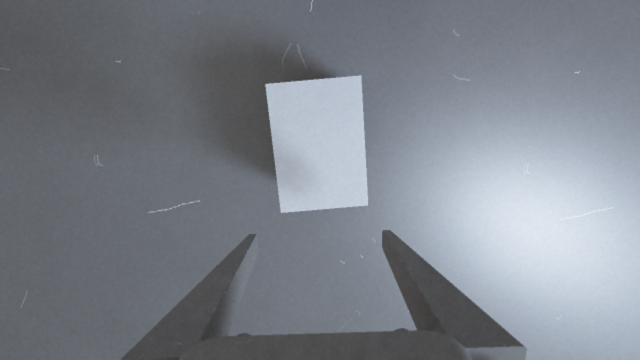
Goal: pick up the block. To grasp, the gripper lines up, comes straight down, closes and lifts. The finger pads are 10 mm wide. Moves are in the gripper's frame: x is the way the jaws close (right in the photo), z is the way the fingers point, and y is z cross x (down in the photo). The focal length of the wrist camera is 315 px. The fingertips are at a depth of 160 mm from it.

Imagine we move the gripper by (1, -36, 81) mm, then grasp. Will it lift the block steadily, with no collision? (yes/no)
yes
